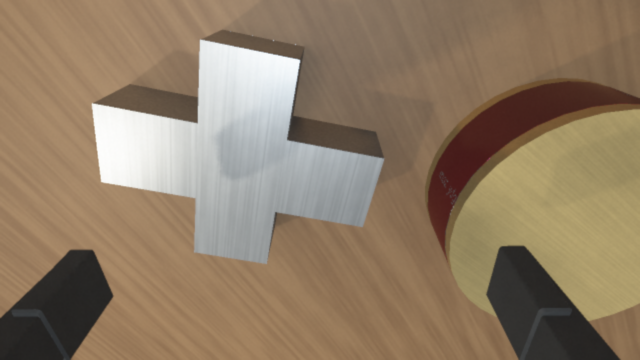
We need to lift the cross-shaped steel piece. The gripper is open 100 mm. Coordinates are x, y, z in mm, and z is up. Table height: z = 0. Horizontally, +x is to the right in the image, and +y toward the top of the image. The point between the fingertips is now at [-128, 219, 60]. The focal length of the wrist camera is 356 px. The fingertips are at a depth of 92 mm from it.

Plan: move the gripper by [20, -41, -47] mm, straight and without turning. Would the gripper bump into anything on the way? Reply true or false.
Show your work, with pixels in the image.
Path of the gripper's tip: [294, 272] to [353, 265]
Height above the table: 60 mm to 13 mm
After 35 mm, a finger hits the can at [486, 249].
Answer: true

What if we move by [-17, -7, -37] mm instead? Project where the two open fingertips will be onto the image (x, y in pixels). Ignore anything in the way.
[121, 214] and [396, 211]

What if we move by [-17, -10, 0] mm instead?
[56, 300] and [419, 298]

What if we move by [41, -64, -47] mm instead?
[289, 305] and [509, 304]

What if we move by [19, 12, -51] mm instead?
[222, 151] and [495, 146]
